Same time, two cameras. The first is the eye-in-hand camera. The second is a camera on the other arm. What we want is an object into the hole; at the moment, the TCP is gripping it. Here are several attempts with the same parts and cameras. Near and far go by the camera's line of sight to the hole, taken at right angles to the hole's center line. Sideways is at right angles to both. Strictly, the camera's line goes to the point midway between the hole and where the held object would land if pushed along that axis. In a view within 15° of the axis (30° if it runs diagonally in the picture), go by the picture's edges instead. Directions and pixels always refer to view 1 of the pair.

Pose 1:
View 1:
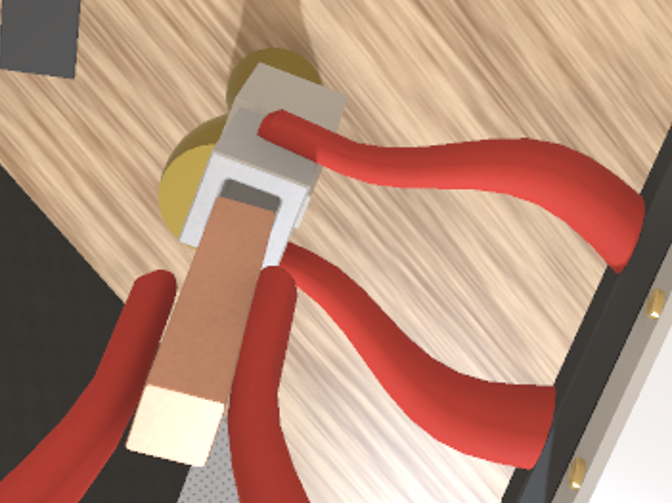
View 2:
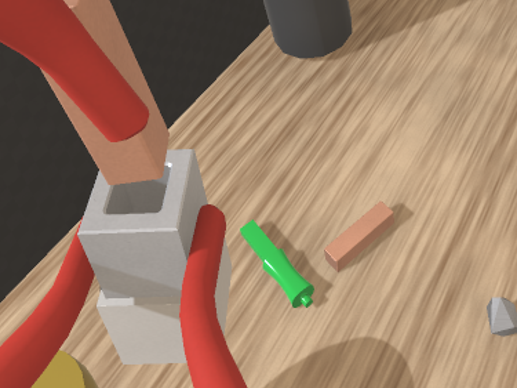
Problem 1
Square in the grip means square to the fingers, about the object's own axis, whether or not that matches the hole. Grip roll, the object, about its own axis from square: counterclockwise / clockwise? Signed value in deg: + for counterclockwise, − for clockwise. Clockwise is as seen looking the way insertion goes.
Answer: -23
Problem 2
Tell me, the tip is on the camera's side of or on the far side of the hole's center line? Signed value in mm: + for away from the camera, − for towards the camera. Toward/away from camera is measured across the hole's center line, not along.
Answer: -2.3

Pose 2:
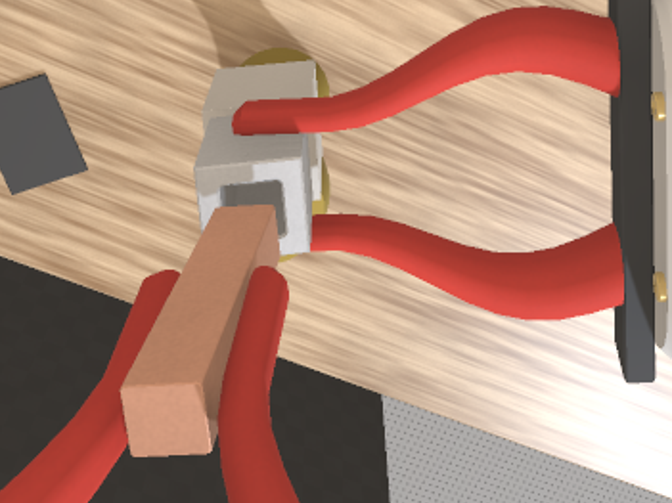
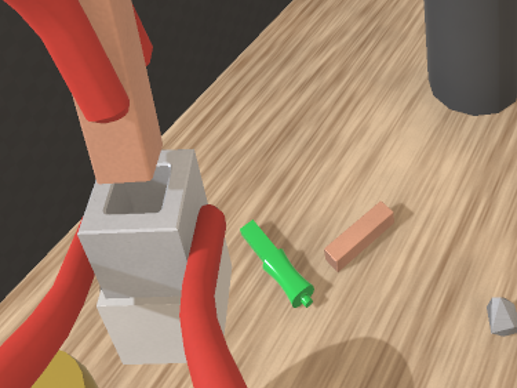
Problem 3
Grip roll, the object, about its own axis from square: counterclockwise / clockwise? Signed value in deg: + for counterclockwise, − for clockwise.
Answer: +1

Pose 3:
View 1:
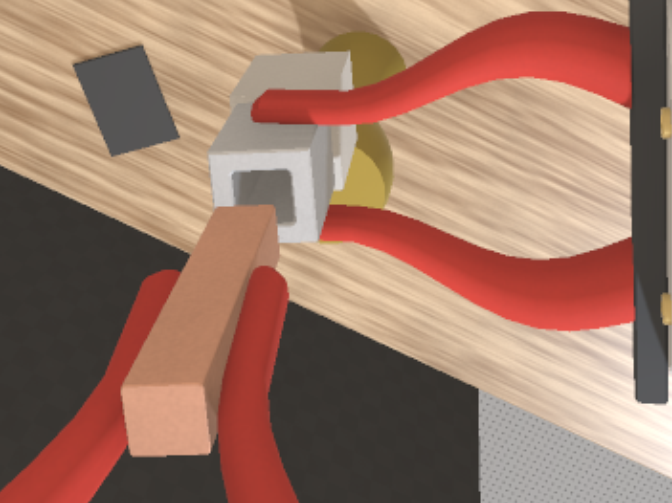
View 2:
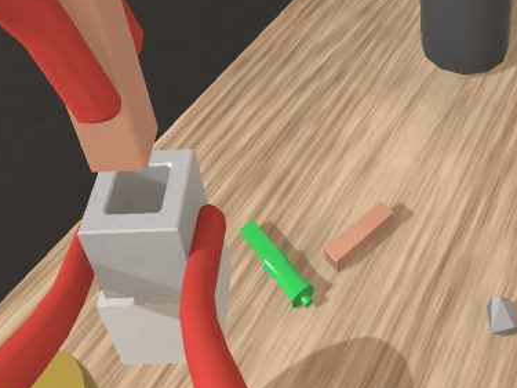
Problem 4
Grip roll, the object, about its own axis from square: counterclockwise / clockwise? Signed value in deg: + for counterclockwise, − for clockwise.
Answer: 0
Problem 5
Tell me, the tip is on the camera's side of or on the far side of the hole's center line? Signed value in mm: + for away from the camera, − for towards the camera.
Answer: 0.0

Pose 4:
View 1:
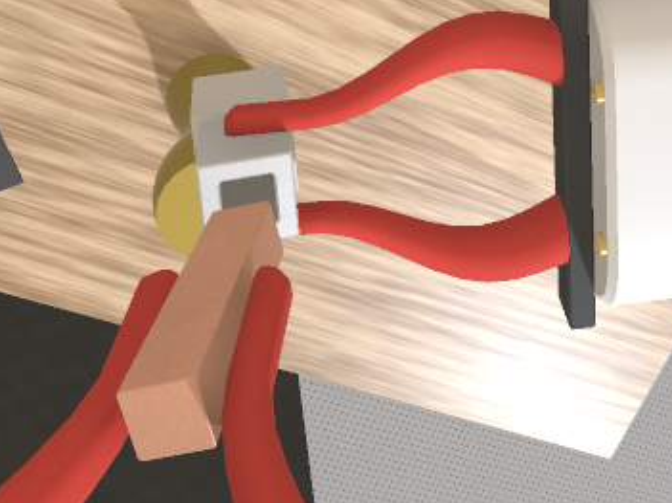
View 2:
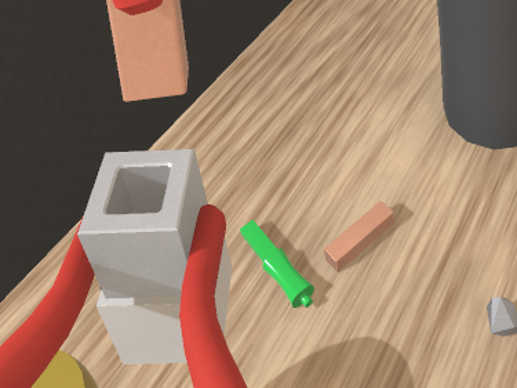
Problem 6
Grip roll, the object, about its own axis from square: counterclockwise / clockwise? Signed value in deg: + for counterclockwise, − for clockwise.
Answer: +10
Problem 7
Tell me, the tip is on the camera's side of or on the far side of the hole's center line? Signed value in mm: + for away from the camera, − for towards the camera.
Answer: -9.1

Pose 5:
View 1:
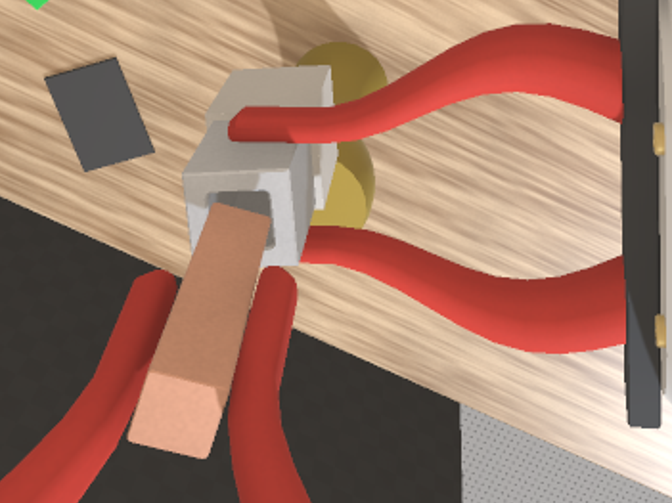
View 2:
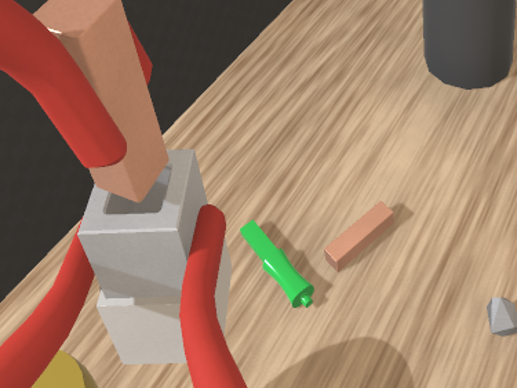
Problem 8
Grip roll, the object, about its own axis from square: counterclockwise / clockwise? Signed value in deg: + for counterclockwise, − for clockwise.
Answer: -22
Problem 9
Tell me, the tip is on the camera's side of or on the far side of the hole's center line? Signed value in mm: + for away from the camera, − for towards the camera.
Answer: +0.1

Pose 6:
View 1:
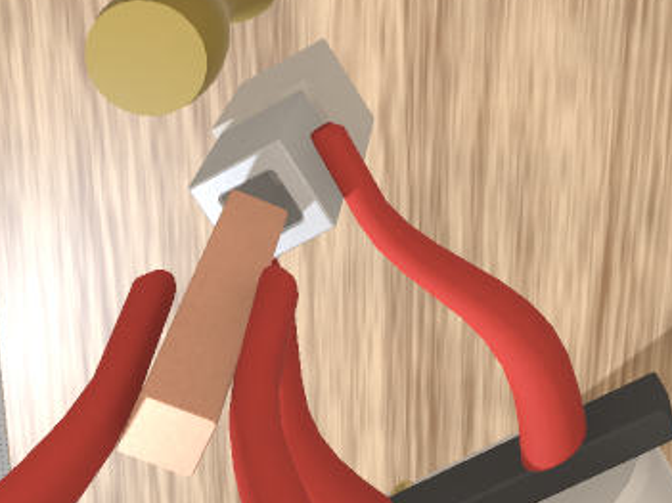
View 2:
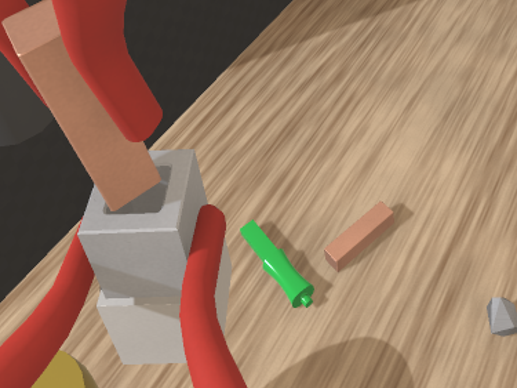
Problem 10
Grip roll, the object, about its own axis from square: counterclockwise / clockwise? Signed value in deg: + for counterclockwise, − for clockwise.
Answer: -28
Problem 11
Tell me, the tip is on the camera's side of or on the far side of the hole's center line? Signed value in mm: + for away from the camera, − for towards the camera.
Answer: +1.3
